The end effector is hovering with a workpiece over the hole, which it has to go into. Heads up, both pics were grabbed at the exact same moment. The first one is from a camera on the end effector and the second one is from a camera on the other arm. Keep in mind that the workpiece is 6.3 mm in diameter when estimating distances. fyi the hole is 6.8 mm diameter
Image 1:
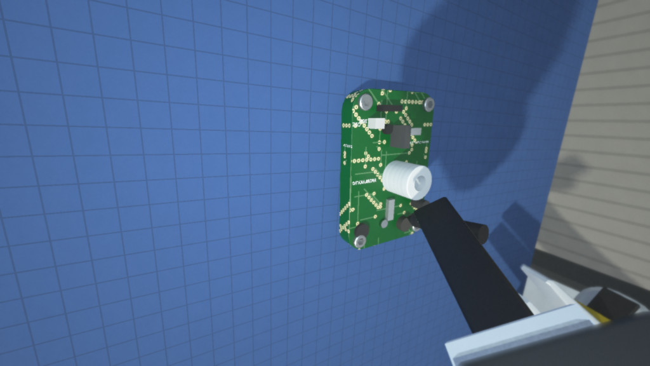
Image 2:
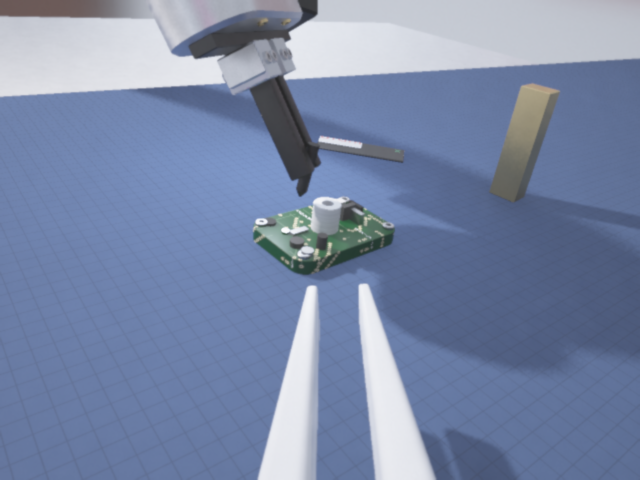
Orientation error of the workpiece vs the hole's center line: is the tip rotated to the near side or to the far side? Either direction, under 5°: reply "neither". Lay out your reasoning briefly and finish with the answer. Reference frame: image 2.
If it were straight, the workpiece would be seen about 65° from end-on
It's seen about 68° from end-on
Its back end leans 68 - 65 = 3° to the far side, so its tip points to the near side
Final answer: neither
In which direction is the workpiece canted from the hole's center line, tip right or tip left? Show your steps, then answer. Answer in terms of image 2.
Tip at x=299, y=196
20 mm back along its center line: x=309, y=161
If it were straight, that would be at x=303, y=161
The difference has a component of 5.8 px right
At about 1.97 px/mm, that's 5.8 / 1.97 = 2.9 mm
Its back end leans asin(2.9 / 20) = 8° that way, so its tip points left
Final answer: left
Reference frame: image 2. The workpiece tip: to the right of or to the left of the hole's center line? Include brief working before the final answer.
Tip at x=299, y=196, hole at x=327, y=203
Gap along the axis ≈ 2.9 mm
Pushed straight in, it lands at x=299, y=201
Its miss has a component of 28.4 px left
Scale that way ≈ 1.88 px/mm
Offset = 28.4 / 1.88 = 15.1 mm
Final answer: left
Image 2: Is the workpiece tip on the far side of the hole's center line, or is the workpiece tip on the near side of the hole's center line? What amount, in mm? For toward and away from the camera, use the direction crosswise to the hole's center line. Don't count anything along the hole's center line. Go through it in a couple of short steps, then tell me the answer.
Image 2: tip at x=299, y=196, hole at x=327, y=203
Image 1: tip at x=408, y=217, hole at x=420, y=183
Let g be the gap along the axis, d the offset away from image 2's camera, and s the offset to the right in image 2
s ≈ -15.1 mm
In image 2 it looks 1.5 mm out along the axis: 0.9 g + 0.43 d + 0.01 s = 1.5
In image 1 it looks -0.4 mm out along the axis: 0.78 g - 0.57 d + 0.26 s = -0.4
Solving: g = 2.9 mm, d = -2.2 mm
Final answer: near side, 2.2 mm
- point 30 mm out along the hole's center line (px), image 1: x=494, y=204
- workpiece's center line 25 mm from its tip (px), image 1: x=469, y=231
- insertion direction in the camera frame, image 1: [-0.48, -0.22, 0.85]
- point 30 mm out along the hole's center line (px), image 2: x=334, y=150
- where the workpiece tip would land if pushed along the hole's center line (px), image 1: x=402, y=215
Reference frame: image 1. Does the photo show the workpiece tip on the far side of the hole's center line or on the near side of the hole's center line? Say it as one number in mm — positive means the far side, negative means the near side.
-3.1
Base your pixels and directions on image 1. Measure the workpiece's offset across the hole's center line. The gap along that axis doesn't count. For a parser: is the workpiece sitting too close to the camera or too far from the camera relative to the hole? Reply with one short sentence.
It is too close to the camera.
